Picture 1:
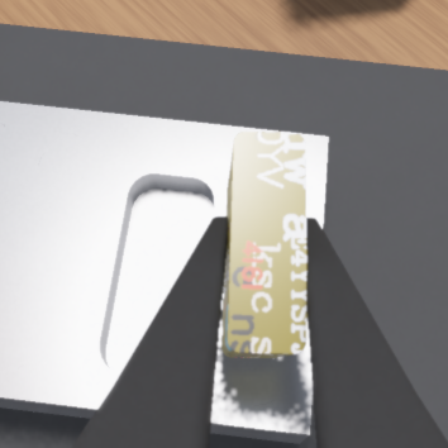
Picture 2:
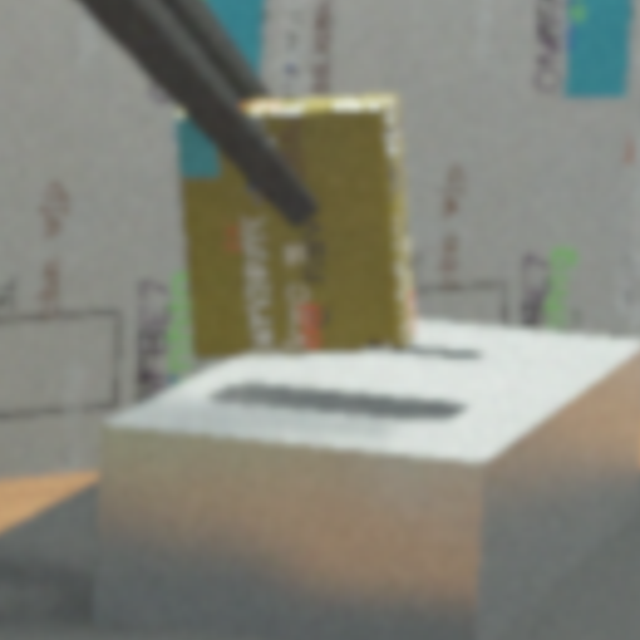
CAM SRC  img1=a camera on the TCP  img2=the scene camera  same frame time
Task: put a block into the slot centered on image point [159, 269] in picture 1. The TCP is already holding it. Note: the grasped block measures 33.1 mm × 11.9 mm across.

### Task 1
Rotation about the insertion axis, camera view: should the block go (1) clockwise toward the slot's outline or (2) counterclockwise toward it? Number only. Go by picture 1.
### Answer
1

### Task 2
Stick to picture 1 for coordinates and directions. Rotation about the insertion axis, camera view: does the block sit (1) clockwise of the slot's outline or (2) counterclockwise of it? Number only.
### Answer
2

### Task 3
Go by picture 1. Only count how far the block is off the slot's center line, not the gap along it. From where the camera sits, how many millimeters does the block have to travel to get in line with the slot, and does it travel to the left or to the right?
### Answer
20 mm, to the left

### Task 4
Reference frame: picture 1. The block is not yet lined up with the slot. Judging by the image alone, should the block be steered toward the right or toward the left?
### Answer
Toward the left

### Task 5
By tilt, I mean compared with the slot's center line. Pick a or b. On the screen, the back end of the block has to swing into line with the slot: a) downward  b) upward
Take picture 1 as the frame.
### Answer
b

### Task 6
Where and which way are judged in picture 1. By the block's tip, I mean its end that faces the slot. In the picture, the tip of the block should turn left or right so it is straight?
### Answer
right

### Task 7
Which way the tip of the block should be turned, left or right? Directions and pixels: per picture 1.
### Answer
It should be turned to the right.

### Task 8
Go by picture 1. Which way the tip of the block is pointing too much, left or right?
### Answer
It points too much to the left.

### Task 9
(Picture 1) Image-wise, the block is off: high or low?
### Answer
Low

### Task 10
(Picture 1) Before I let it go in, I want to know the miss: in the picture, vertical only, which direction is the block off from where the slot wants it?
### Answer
Down
